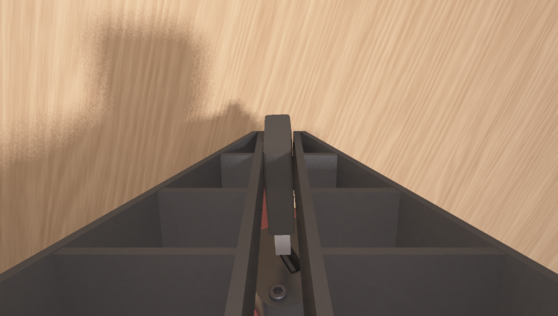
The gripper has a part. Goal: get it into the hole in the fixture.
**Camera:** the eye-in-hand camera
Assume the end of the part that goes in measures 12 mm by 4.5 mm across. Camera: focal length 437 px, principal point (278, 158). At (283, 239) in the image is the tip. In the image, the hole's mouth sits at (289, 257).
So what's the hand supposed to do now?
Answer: Swing the part's tail end 4° to the far side, pivoting on its tip. Turn it 25° counterclockwise, as seen from its tail end. Shift the part 1.6 mm right and 0.9 mm to the far side. Then push it straight in.
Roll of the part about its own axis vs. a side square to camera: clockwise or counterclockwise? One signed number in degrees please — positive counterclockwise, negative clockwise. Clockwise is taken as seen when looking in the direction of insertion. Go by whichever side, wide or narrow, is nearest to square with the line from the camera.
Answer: -2
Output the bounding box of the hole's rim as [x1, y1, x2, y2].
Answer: [274, 242, 305, 274]
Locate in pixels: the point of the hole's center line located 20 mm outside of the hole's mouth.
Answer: (286, 211)
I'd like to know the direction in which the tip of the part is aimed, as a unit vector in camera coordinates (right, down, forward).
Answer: [0.04, 0.78, 0.63]
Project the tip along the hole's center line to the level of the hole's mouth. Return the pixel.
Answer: (284, 260)
